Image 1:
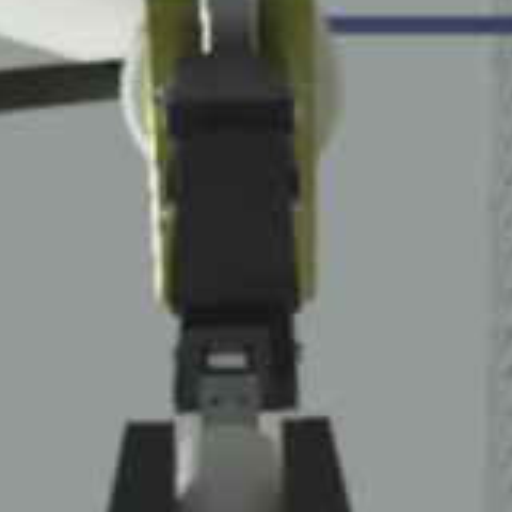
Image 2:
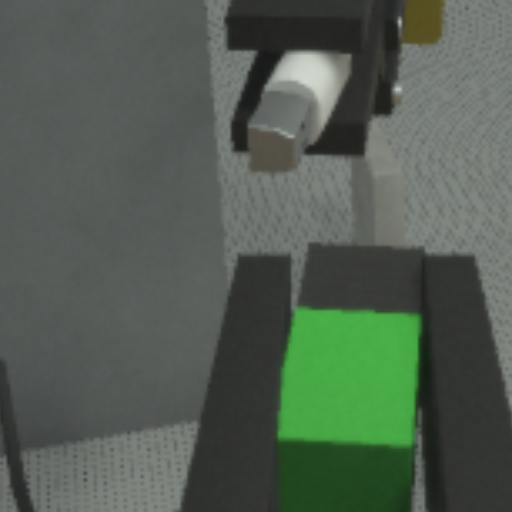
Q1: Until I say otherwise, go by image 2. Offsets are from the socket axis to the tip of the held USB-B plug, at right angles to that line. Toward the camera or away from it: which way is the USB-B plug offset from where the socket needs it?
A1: Away
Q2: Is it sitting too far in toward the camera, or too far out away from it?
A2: Too far out away from it
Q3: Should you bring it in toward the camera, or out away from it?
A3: In toward the camera
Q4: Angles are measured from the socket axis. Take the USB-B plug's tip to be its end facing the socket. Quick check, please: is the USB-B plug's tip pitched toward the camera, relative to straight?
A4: No
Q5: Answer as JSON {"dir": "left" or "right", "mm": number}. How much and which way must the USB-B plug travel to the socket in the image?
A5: {"dir": "right", "mm": 16.7}
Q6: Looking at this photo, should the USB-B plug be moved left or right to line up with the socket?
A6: It should be moved right.
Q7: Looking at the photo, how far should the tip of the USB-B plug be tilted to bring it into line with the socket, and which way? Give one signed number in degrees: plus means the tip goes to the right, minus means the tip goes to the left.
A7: 7°
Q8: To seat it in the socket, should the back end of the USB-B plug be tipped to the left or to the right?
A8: left
